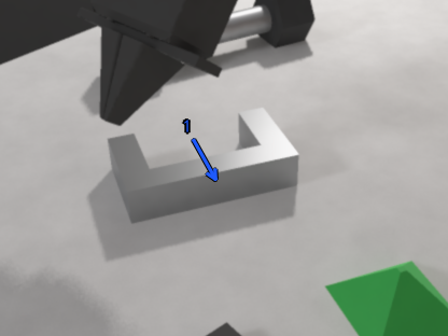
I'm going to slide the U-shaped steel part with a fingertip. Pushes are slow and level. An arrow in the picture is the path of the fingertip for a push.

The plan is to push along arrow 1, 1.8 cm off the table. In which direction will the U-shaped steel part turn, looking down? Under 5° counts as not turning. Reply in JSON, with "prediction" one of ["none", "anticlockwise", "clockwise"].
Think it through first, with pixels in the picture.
The push goes from (193, 140) to (215, 179).
In the picture, it goes mostly down.
The center of mass is at (205, 168). Projected to the push's height, it's at (204, 161).
The push's line passes through the center of mass.
Pushing down, through the center of mass, slides it with almost no turn.
Answer: {"prediction": "none"}
